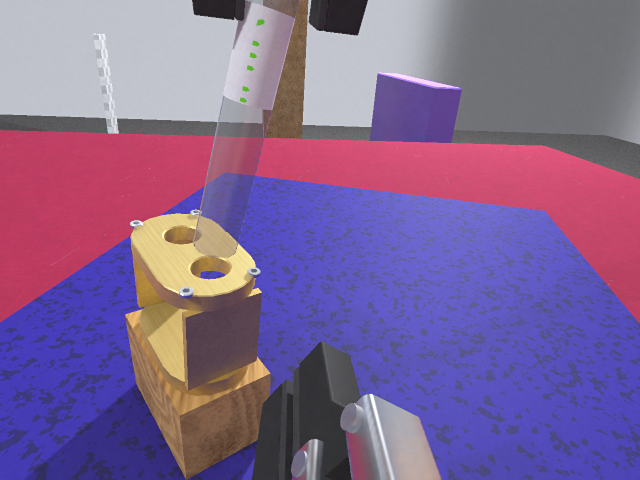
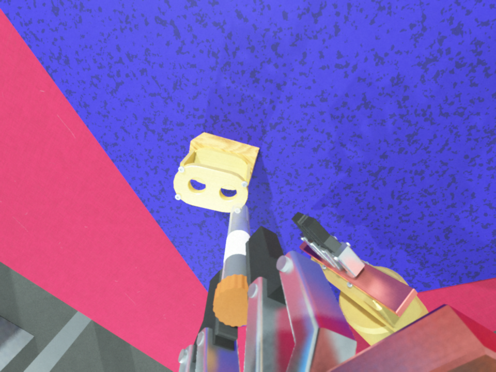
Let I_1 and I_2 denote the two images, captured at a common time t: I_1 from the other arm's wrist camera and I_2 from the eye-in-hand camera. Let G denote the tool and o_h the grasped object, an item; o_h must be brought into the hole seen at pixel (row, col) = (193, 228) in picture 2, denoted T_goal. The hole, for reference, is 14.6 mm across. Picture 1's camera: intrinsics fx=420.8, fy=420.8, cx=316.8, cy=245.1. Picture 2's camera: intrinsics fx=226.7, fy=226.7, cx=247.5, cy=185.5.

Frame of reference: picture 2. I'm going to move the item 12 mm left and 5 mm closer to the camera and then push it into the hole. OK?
No. Tilt the item's tail end 11.6° farther from the camera, pivoting on its tip. Then make that move, and push it straight in.
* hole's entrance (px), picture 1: [210, 266]
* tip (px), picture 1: [214, 248]
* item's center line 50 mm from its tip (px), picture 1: [249, 94]
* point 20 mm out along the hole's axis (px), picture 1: [210, 219]
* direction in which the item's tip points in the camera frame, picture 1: [-0.29, 0.87, 0.39]
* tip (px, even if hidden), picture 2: [239, 211]
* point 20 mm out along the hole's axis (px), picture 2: [225, 205]
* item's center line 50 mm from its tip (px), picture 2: [238, 243]
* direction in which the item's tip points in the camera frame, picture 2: [-0.02, -0.26, 0.97]
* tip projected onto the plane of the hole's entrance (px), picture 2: [241, 200]
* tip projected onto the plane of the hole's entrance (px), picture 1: [214, 287]
